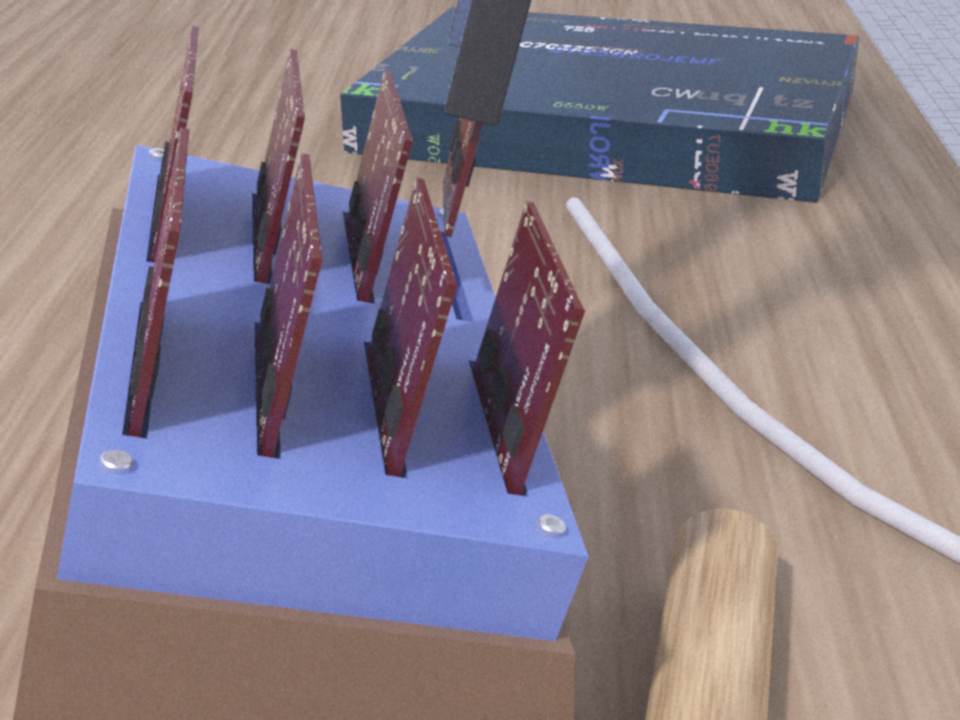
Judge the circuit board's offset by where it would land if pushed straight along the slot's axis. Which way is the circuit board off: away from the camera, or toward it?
away
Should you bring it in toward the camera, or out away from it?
In toward the camera
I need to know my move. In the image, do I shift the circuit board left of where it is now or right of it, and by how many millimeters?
Right of it, 4.8 mm
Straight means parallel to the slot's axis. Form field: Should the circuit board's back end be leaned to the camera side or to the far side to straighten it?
The back end should be leaned 6° to the camera side.
